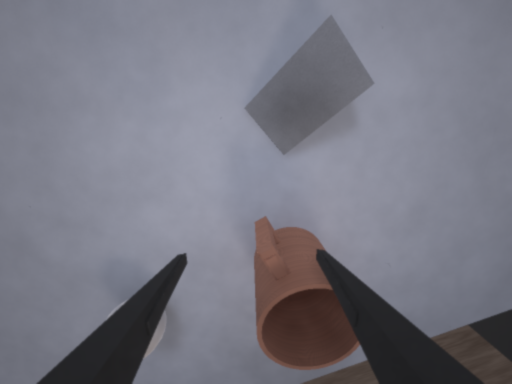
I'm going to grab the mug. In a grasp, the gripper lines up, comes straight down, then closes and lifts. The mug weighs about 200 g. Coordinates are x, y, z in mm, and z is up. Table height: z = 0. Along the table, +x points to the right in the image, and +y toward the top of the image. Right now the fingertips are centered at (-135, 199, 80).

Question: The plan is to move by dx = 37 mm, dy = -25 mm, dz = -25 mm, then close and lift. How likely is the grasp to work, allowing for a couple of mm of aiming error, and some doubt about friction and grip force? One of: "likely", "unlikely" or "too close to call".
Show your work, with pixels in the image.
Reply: Open fingertips: (248, 265) and (348, 262)
Their height above the table: 56 mm
Way in: clear.
The fingers overlap it by 26 mm from their tips.
Width at the pads: 48 mm
Once gripped, the pads press on it head-on.
Weight: about 200 g
Center of mass: (293, 276), 30 mm horizontally from the middle of where it's gripped
The pads can hold that.
Answer: likely

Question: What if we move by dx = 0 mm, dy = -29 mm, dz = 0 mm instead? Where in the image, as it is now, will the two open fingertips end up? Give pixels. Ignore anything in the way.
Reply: (191, 296) and (312, 292)

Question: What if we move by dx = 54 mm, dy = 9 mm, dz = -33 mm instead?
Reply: (269, 219) and (370, 217)

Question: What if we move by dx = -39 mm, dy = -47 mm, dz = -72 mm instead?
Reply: (176, 255) and (252, 253)

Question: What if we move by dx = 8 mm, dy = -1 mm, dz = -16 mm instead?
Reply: (206, 244) and (318, 241)
